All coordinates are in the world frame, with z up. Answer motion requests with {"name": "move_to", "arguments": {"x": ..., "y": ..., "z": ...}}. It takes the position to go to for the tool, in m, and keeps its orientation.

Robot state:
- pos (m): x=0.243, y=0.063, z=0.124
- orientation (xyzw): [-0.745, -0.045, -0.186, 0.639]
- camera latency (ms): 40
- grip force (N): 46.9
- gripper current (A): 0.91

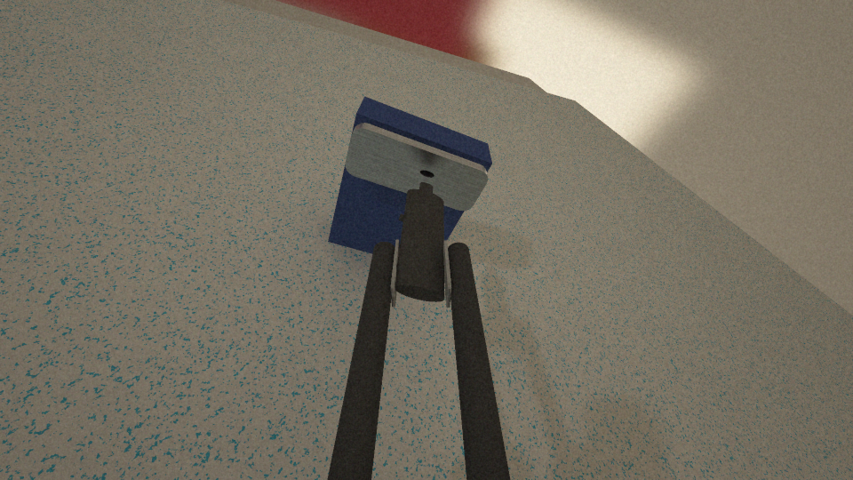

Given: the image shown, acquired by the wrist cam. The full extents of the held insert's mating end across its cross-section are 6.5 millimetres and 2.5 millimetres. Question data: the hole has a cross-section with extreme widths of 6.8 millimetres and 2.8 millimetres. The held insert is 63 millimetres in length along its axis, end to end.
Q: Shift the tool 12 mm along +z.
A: {"name": "move_to", "arguments": {"x": 0.243, "y": 0.063, "z": 0.136}}
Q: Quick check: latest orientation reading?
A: [-0.745, -0.045, -0.186, 0.639]
